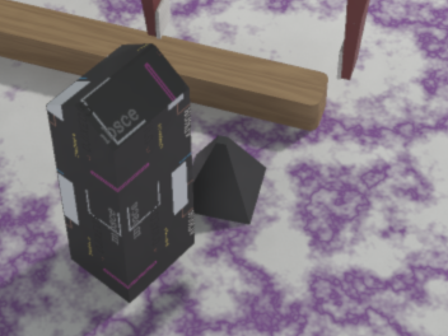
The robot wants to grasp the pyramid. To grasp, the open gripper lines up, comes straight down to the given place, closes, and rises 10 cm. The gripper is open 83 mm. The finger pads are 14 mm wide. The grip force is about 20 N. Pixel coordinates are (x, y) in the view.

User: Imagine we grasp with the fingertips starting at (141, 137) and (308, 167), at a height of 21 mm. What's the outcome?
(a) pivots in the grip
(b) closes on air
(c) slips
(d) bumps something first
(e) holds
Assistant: e
